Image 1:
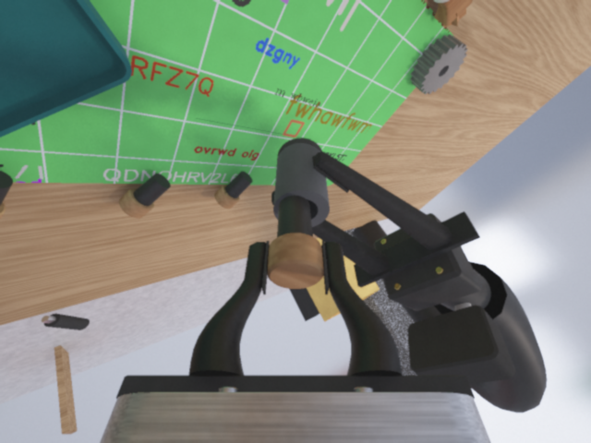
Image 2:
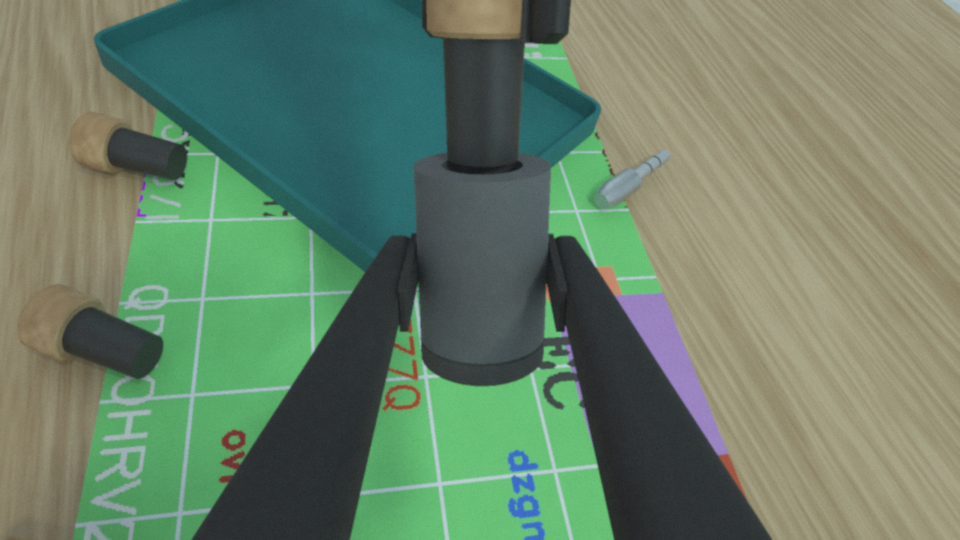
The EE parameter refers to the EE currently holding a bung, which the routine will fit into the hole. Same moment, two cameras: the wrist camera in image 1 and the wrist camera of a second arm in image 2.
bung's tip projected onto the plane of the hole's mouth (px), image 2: [482, 159]
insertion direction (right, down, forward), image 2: [0.00, 0.92, 0.38]
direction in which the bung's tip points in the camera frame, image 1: [-0.02, -0.76, 0.65]
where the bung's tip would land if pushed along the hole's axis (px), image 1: [294, 206]
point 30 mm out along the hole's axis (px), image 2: [482, 8]
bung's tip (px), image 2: [482, 157]
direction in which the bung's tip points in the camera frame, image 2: [-0.01, 0.92, 0.40]
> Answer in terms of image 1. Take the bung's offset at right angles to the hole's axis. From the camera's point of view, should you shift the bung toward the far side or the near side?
The far side
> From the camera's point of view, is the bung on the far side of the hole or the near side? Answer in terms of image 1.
The near side
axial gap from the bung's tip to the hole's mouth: 0.3 mm
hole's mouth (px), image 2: [482, 164]
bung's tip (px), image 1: [294, 206]
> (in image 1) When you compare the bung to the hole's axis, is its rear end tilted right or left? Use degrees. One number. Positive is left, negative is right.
-1.0
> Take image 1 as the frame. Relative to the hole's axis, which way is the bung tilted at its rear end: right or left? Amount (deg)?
1.0° right
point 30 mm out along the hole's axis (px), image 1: [302, 261]
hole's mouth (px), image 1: [301, 210]
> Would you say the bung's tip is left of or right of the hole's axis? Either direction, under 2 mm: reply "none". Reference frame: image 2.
none
